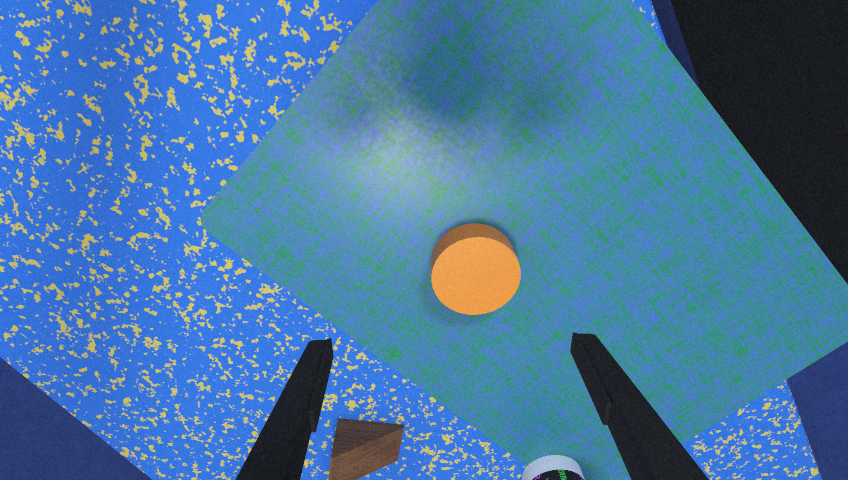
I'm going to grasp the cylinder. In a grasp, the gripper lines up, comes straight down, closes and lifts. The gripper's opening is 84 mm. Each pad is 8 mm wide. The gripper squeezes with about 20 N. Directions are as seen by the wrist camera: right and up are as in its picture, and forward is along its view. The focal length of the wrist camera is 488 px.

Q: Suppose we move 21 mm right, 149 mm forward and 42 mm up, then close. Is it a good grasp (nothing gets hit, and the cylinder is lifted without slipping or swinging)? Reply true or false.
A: false
